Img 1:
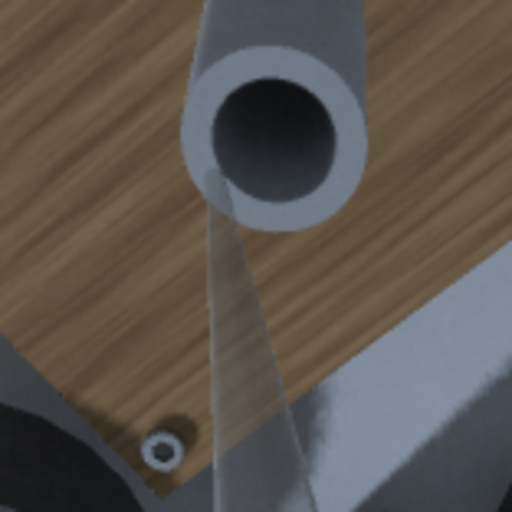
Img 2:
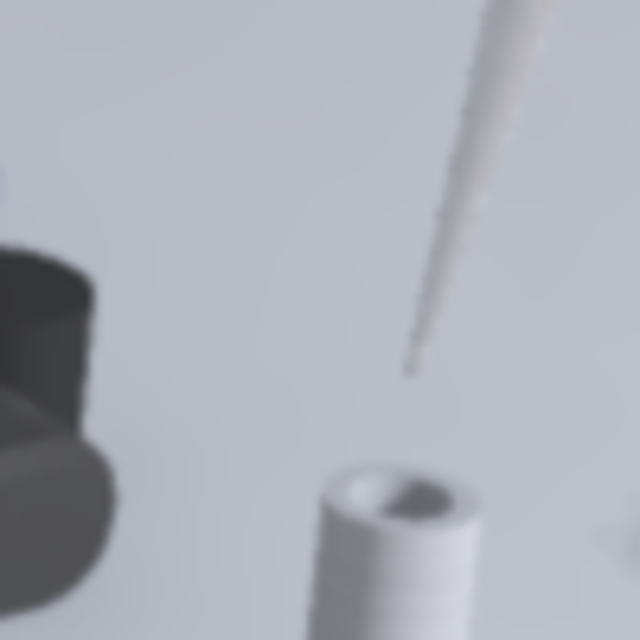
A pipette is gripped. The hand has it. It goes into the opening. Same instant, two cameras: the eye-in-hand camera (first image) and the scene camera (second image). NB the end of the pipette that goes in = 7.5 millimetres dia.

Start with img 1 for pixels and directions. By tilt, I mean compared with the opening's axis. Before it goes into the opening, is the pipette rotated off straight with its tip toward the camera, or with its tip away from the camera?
It's rotated with its tip toward the camera.

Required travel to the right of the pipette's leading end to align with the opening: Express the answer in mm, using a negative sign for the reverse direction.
4.5

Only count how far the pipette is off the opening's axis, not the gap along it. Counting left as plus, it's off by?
4.5 mm

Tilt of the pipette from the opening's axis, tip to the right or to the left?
Left

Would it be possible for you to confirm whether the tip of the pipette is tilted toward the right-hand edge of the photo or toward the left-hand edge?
It is tilted toward the left-hand edge.

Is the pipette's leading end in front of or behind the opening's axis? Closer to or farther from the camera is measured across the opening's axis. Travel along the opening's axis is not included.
In front
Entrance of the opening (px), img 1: x=274, y=141
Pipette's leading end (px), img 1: x=214, y=176
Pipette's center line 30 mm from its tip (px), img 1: x=251, y=417
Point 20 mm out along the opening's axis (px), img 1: x=267, y=225
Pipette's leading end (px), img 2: x=410, y=372
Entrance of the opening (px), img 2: x=401, y=497
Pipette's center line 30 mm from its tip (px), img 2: x=496, y=85
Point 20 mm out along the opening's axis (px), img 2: x=422, y=312
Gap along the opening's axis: 15.5 mm
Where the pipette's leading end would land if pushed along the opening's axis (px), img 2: x=394, y=516
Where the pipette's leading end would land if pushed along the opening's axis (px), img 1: x=223, y=114

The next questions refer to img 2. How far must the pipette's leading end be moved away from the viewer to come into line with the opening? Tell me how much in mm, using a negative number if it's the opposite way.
4.8

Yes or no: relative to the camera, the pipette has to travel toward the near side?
No
